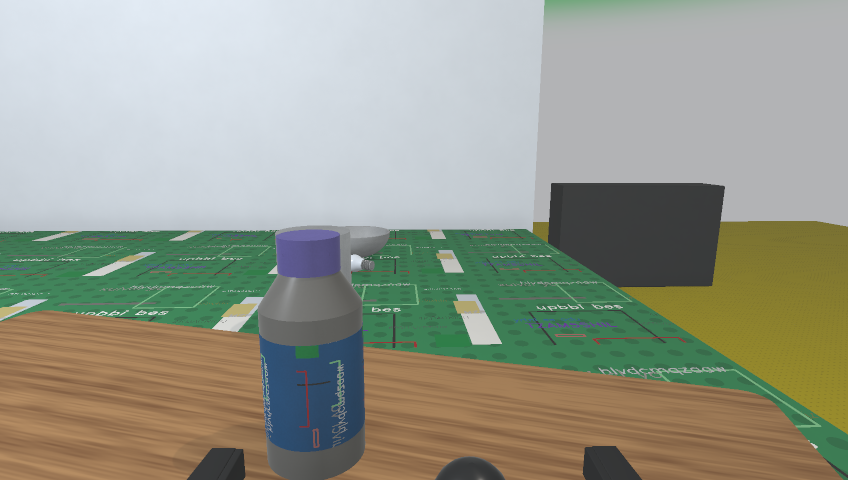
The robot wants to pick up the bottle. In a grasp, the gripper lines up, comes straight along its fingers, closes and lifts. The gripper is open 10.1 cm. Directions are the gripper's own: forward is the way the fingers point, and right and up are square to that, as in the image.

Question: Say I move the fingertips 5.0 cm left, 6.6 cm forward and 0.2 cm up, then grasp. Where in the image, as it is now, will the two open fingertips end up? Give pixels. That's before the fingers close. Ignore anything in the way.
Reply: (183, 358) and (417, 358)

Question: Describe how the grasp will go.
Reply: A finger catches its edge, and pushes it aside.

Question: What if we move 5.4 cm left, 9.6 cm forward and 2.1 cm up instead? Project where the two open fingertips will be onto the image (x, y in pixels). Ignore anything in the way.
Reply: (200, 295) and (408, 295)

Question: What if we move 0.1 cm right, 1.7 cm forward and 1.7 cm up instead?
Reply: (262, 379) and (570, 378)

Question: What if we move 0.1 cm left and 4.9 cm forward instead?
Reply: (285, 381) and (538, 380)

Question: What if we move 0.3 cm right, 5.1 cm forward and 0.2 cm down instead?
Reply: (298, 382) and (546, 381)

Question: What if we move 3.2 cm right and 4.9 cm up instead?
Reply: (349, 305) and (708, 305)

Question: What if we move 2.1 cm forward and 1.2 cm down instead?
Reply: (269, 454) and (560, 452)
